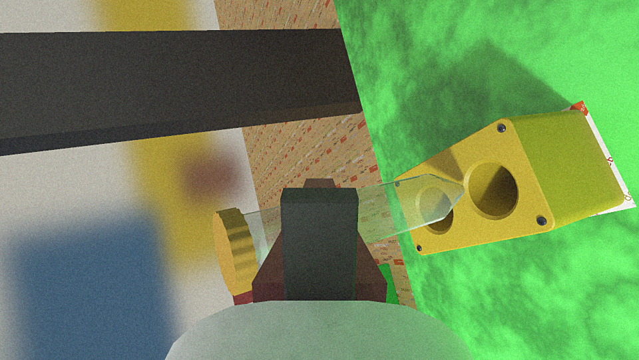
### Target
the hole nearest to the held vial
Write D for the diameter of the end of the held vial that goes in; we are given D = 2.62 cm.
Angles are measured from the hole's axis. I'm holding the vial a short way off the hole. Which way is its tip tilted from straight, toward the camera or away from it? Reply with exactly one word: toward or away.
away
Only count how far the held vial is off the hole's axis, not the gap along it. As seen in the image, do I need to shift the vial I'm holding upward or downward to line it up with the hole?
downward
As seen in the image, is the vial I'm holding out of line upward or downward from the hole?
upward
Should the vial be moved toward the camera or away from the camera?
toward the camera
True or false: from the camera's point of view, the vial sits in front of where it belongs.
False
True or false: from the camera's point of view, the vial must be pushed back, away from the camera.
False
